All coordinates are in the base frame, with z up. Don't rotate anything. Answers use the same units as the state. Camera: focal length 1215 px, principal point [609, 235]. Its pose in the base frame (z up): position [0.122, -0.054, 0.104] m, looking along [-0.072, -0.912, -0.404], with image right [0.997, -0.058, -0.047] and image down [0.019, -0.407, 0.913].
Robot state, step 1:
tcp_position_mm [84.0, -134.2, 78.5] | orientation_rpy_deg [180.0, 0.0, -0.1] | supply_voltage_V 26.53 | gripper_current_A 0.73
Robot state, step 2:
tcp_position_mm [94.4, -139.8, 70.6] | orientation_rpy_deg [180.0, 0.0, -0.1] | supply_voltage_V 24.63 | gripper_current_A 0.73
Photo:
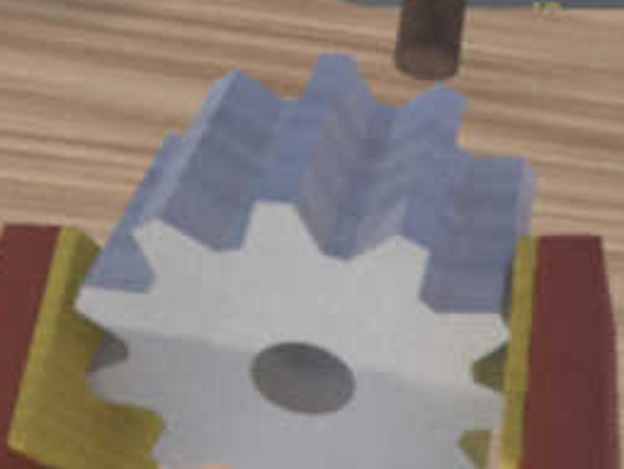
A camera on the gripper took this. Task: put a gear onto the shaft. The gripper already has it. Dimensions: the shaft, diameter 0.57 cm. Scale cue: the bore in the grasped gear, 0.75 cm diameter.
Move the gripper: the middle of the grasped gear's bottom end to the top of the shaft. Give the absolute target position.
[98.5, -140.6, 55.1]
